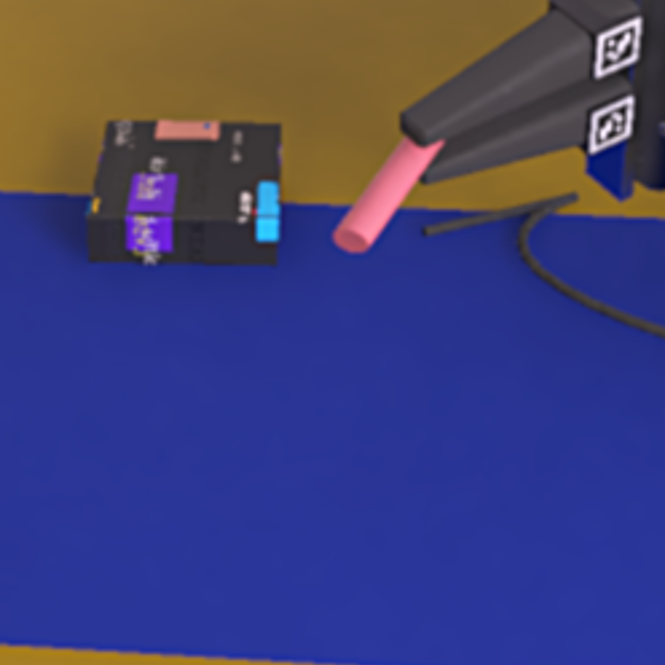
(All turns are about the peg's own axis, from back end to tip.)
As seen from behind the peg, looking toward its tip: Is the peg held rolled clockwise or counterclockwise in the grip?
Clockwise
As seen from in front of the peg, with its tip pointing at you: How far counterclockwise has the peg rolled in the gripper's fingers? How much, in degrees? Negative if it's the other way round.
10
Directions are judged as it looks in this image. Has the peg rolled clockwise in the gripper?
No
